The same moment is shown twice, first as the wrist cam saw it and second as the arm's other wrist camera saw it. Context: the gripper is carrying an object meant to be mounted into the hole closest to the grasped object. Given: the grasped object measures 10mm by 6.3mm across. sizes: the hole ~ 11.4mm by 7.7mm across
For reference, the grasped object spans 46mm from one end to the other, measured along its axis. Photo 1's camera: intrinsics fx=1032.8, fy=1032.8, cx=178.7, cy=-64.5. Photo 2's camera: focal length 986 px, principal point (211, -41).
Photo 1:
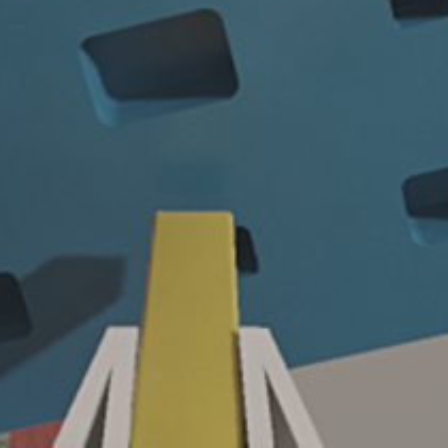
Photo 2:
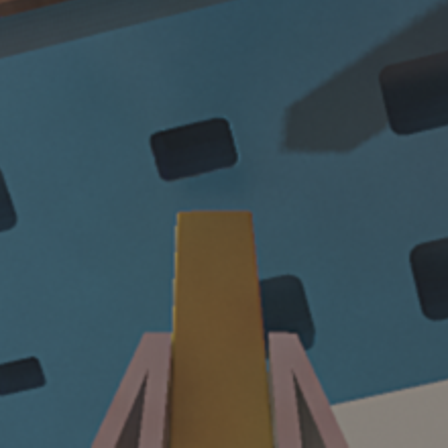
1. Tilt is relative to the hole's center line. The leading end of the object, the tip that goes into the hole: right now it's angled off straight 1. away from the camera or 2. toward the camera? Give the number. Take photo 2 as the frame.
2

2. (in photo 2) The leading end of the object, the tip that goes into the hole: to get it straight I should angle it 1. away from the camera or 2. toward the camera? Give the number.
1

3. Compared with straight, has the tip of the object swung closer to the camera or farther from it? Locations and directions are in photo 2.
closer

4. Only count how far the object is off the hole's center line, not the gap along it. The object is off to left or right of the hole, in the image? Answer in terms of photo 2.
Right

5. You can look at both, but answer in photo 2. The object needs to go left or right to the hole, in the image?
Left

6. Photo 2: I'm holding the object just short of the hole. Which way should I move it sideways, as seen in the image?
Left.

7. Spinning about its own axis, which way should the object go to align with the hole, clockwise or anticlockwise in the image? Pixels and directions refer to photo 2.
It should go anticlockwise.

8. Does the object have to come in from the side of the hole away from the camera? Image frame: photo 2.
Yes

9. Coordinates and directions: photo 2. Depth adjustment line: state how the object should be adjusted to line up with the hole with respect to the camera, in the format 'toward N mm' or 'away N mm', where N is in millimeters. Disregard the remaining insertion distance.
toward 8.0 mm
